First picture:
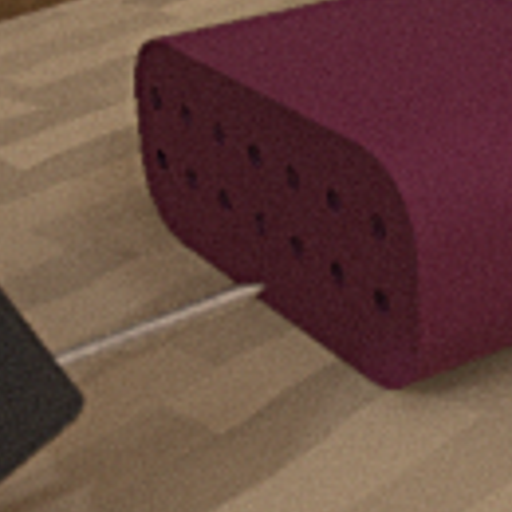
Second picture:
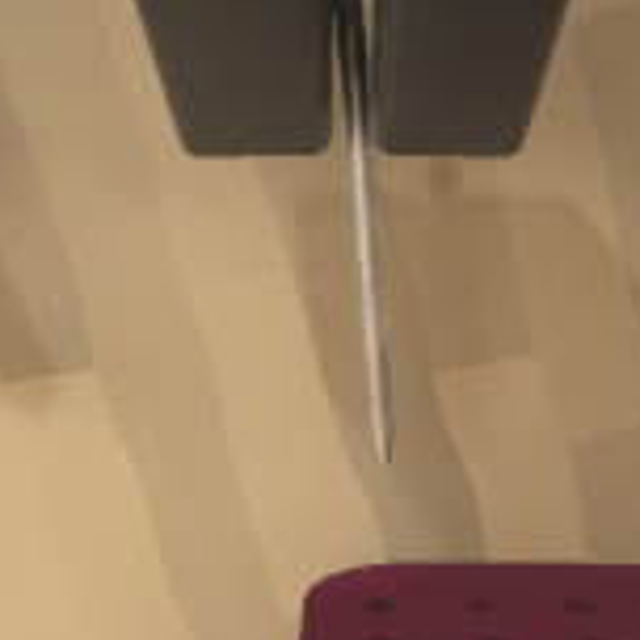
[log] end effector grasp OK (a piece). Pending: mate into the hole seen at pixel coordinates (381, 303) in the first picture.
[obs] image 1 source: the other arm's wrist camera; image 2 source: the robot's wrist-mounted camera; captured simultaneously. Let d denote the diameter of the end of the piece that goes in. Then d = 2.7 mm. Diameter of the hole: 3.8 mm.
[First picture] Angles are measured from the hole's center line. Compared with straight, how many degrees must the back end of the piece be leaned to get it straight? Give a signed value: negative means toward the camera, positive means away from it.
+4°
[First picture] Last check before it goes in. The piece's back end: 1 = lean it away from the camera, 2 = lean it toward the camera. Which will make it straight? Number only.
1
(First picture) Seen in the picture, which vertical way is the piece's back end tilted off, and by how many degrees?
Down, 2°
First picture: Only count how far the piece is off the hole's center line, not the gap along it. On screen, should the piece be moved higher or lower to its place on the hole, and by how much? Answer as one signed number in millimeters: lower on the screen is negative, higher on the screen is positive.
-6.7 mm
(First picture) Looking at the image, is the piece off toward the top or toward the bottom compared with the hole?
It's off toward the top of the image.
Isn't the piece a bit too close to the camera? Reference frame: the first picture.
Yes
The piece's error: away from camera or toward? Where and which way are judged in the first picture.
Toward the camera.
